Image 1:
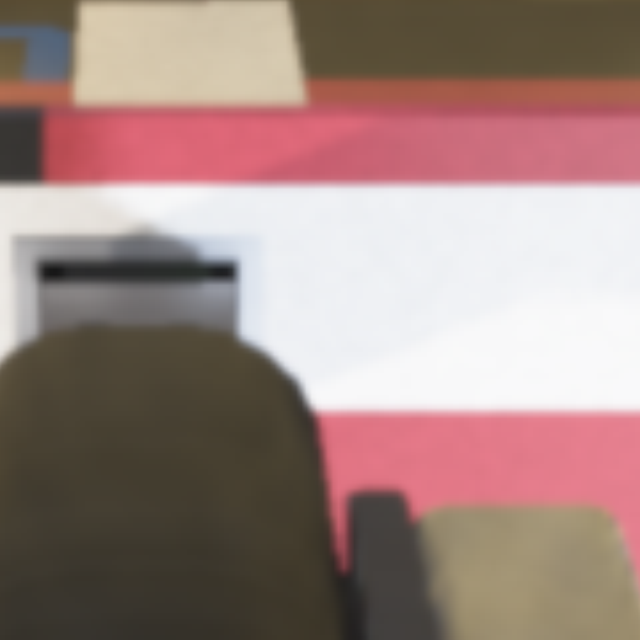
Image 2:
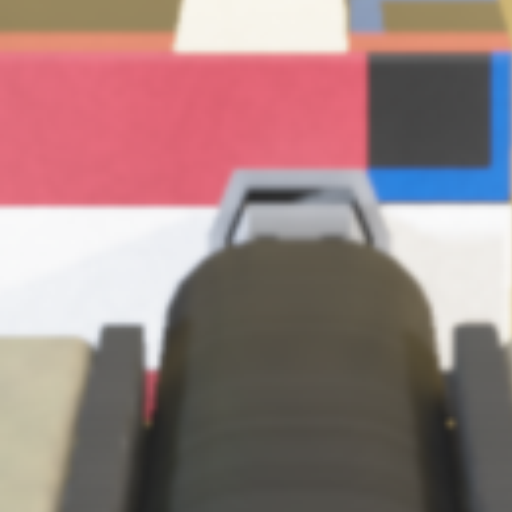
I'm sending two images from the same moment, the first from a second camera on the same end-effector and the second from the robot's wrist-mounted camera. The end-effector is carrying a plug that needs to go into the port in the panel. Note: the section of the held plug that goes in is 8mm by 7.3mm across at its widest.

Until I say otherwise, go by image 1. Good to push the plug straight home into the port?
Yes. It's lined up and straight, so push it straight in.
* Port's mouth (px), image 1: (138, 348)
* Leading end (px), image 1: (138, 366)
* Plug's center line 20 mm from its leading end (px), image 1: (138, 577)
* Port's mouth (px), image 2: (299, 252)
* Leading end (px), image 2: (299, 265)
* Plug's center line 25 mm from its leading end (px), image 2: (299, 475)
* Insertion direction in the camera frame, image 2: [0.00, -0.16, 0.99]
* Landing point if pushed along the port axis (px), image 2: (299, 251)
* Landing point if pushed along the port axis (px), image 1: (138, 349)
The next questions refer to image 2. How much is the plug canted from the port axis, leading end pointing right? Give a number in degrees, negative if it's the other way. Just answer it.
0
